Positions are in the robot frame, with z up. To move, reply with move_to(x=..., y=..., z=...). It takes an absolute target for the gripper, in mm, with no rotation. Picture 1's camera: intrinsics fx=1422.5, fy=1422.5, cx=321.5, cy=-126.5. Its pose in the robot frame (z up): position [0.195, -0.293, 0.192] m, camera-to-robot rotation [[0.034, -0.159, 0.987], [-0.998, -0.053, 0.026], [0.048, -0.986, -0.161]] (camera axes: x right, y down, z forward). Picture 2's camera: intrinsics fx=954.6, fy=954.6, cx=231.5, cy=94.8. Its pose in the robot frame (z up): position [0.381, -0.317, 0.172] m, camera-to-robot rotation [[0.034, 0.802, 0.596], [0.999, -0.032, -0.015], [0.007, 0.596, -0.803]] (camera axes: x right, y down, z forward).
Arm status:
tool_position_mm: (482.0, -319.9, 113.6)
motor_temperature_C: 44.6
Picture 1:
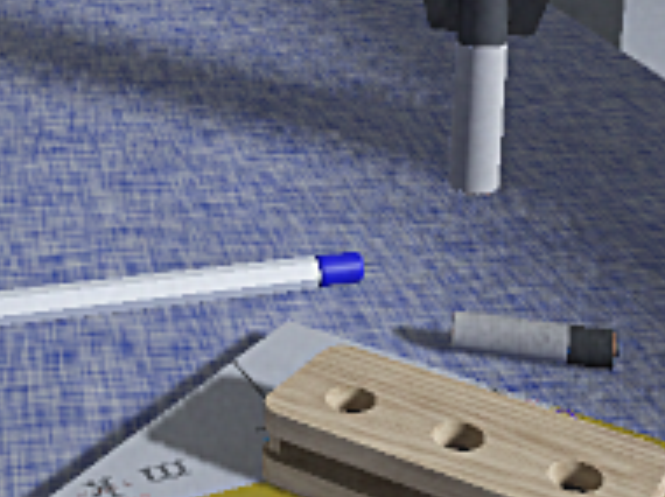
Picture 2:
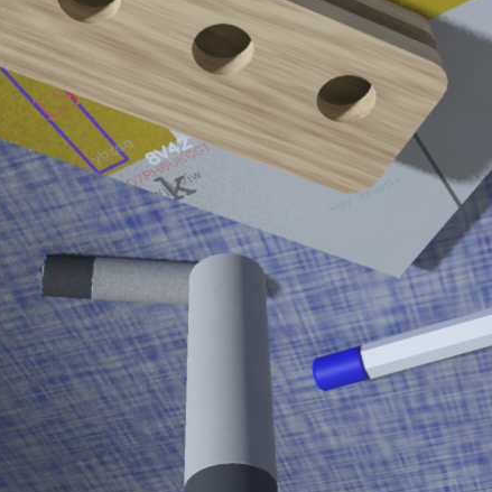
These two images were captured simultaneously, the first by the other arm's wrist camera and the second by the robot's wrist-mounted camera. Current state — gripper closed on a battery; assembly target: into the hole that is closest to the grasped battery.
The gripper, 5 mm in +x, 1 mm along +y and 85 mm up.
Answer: move_to(x=487.0, y=-318.9, z=198.6)
